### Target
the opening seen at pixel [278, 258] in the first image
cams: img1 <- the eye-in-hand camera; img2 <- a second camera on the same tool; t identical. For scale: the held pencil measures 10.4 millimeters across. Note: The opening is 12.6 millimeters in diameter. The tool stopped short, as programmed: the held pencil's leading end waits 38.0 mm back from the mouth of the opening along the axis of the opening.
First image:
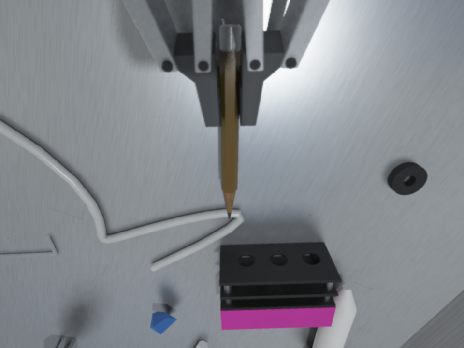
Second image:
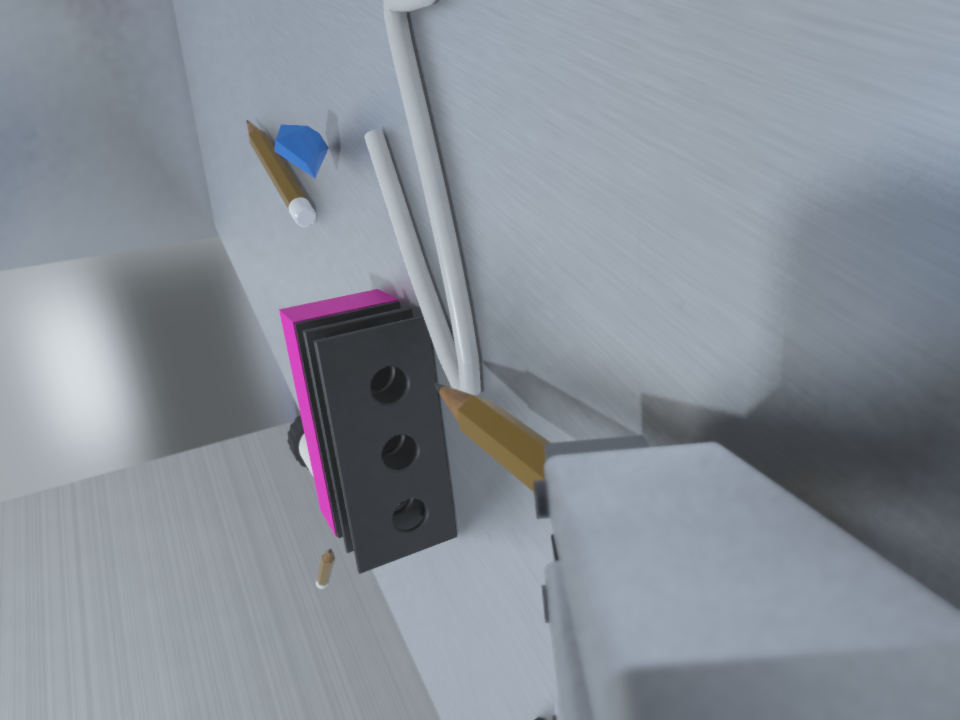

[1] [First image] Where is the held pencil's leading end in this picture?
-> [229, 218]
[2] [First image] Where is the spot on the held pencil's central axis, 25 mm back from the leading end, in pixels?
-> [229, 187]
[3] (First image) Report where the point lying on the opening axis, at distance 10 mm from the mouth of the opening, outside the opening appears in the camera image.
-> [279, 248]
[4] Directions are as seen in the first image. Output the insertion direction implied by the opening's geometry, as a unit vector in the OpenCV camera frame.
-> [0.02, 0.88, 0.48]
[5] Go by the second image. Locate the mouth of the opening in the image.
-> [400, 453]
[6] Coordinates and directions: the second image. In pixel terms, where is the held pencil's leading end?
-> [436, 384]
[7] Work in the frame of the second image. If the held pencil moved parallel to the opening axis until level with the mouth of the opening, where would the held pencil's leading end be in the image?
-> [388, 350]
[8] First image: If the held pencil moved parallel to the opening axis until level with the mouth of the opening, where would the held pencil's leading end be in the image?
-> [230, 259]
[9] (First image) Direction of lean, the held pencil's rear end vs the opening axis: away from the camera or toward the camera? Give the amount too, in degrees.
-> 0.3° away
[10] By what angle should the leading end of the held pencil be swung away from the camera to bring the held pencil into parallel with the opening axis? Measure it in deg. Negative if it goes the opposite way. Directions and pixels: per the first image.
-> 0.3
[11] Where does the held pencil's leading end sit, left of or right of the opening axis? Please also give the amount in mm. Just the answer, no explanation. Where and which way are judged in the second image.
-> 2.9 mm left
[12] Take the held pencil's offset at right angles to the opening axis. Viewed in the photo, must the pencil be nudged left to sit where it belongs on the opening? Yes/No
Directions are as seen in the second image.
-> No
